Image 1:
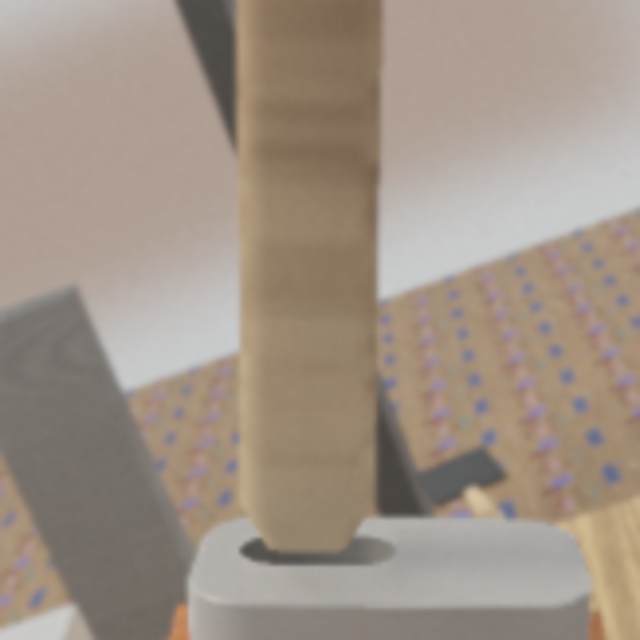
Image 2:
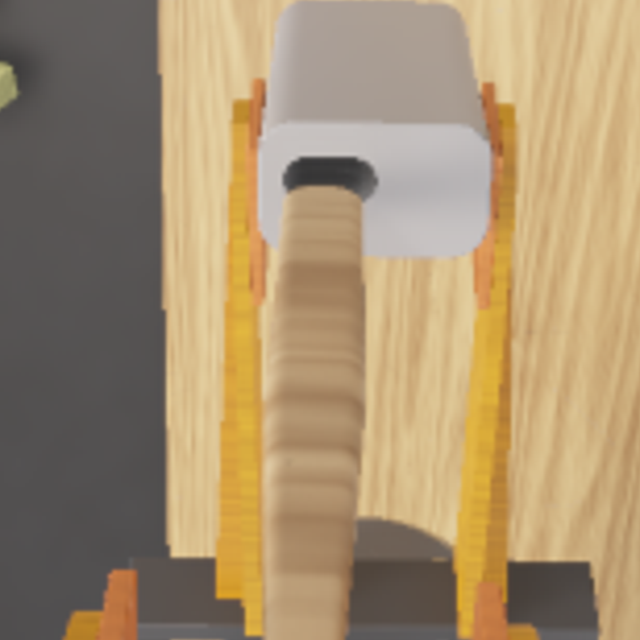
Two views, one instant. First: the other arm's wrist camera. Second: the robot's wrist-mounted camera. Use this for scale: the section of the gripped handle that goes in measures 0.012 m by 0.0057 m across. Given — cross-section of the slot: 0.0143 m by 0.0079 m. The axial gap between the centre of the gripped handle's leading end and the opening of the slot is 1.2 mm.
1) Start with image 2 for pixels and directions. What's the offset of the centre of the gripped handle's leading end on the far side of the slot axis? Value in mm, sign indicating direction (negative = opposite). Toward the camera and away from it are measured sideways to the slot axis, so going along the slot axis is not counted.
2.1
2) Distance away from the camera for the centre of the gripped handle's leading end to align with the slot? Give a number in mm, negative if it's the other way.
-2.1
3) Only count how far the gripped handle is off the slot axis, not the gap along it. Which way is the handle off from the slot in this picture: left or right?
left
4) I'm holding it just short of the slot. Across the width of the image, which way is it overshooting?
To the left.
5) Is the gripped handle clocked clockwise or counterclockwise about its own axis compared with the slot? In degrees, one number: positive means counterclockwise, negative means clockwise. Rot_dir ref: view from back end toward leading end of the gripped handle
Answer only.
-2
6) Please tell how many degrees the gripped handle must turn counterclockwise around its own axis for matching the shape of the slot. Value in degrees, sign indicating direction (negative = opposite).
2
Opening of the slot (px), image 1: (318, 549)
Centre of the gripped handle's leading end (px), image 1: (306, 544)
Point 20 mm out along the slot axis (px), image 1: (320, 336)
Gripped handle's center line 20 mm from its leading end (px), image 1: (308, 327)
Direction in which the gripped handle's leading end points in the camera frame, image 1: [-0.03, 0.97, 0.23]
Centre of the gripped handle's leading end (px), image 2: (323, 196)
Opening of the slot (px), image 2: (330, 181)
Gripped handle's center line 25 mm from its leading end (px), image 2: (320, 269)
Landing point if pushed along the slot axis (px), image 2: (323, 193)
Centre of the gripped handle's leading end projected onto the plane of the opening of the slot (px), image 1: (306, 557)
